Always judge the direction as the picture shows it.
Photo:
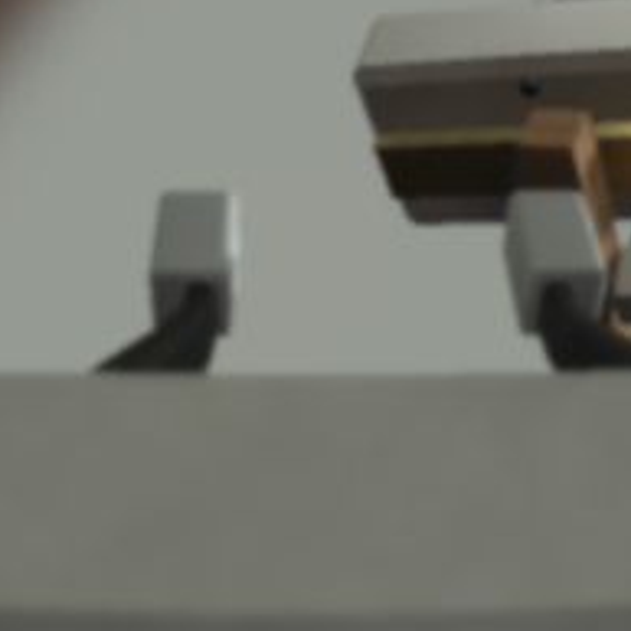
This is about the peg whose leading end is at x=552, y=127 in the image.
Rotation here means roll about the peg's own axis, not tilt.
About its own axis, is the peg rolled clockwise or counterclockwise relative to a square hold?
clockwise
